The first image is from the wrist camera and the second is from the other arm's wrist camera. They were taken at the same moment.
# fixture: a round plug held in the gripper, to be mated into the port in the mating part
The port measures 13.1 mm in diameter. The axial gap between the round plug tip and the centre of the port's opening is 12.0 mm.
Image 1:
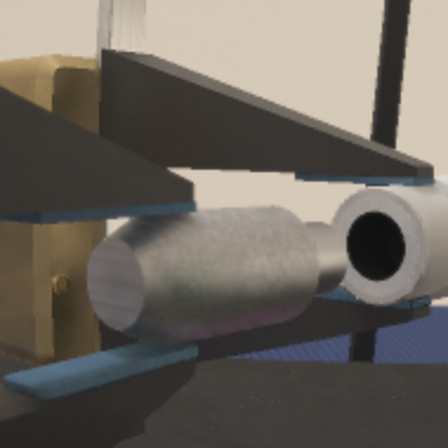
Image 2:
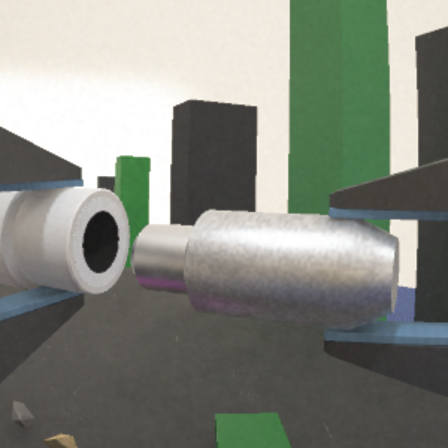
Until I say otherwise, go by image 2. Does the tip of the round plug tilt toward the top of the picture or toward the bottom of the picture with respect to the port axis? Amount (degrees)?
0°
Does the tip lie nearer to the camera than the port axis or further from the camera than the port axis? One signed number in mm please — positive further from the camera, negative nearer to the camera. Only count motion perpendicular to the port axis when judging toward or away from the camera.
-3
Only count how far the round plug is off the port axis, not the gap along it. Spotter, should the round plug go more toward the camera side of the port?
No
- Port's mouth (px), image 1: (375, 246)
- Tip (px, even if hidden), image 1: (324, 257)
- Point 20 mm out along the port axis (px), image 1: (309, 256)
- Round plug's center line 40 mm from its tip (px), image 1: (153, 279)
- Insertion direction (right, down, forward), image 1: [0.51, 0.00, 0.86]
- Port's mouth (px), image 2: (101, 242)
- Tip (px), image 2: (143, 255)
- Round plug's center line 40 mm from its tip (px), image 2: (353, 273)
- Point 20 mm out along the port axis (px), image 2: (187, 251)
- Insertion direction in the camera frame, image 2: [-0.93, -0.02, 0.36]
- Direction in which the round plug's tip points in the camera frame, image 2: [-0.93, -0.01, 0.37]
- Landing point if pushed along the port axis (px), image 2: (93, 249)
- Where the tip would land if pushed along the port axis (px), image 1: (362, 251)
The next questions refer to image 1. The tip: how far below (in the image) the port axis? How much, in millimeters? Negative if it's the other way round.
1
